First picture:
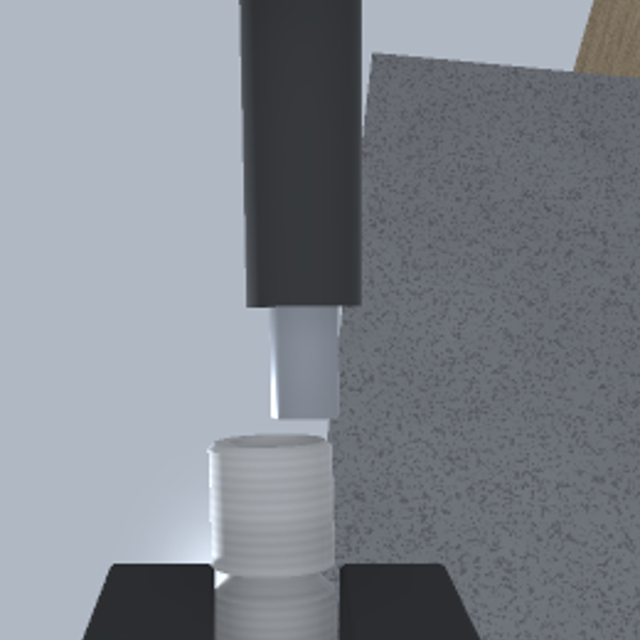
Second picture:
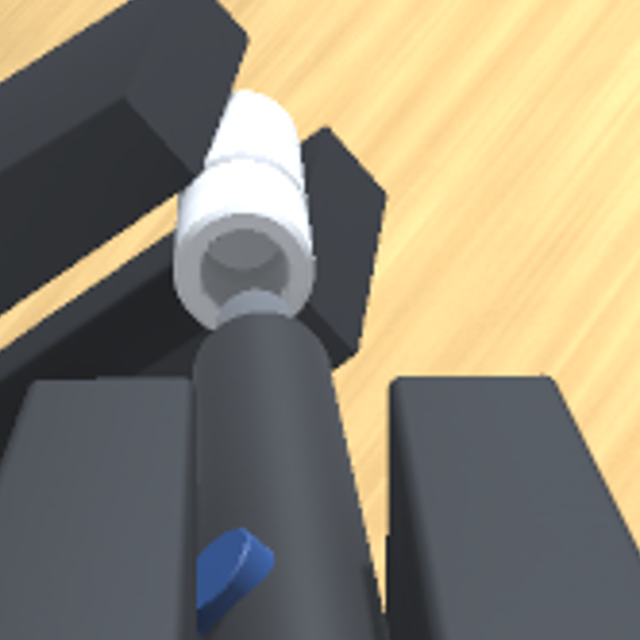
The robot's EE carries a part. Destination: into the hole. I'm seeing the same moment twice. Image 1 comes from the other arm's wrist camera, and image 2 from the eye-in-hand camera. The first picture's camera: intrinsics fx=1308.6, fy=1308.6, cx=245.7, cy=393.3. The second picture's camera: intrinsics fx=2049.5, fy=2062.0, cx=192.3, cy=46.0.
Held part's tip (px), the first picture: (305, 417)
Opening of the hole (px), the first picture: (269, 440)
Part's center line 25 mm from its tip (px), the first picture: (300, 4)
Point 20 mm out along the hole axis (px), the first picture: (259, 116)
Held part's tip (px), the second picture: (255, 324)
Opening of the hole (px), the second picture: (243, 273)
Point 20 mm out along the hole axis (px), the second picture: (248, 435)
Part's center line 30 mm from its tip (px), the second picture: (289, 616)
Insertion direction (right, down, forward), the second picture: [0.01, -0.26, 0.97]
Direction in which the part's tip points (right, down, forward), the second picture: [-0.02, -0.26, 0.97]
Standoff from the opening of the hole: 1.5 mm
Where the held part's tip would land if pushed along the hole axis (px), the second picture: (255, 314)
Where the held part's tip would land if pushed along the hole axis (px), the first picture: (306, 441)
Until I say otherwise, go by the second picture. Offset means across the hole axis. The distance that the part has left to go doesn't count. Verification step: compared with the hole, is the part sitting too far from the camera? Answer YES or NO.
YES
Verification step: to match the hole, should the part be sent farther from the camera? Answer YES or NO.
NO
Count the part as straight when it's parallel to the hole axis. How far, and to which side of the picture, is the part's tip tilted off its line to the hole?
2° to the left
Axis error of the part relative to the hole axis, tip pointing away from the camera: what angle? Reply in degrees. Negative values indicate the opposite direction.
0
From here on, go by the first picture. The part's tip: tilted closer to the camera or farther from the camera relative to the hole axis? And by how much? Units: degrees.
Closer, 1°
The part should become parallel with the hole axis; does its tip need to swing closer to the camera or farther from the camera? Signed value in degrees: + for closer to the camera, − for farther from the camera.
-1
